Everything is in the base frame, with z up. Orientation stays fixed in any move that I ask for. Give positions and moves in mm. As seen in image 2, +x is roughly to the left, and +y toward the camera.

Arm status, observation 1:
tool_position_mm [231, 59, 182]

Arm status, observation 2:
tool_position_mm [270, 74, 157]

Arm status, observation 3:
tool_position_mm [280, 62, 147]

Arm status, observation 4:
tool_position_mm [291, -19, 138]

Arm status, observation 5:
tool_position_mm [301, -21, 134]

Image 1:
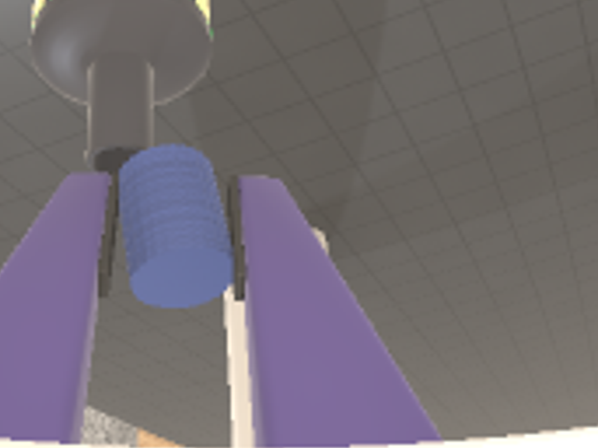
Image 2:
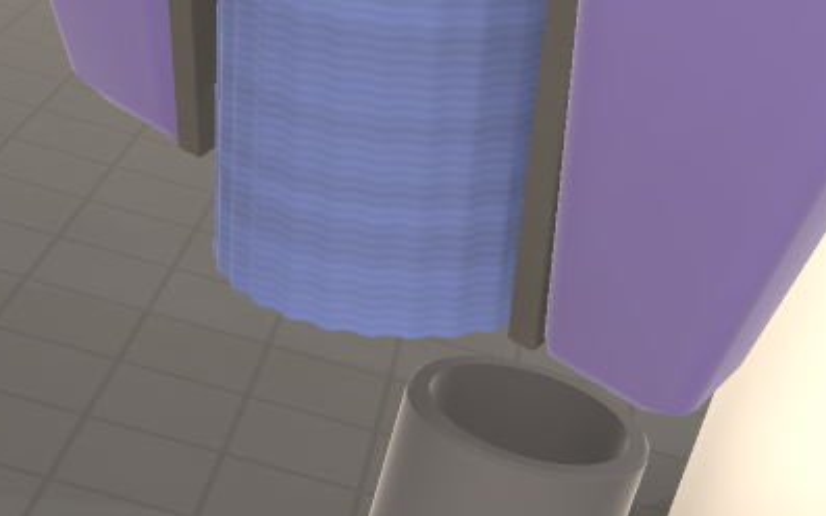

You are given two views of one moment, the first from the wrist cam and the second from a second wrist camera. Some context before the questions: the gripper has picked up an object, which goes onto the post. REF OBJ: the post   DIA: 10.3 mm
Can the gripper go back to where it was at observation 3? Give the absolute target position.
[280, 62, 147]
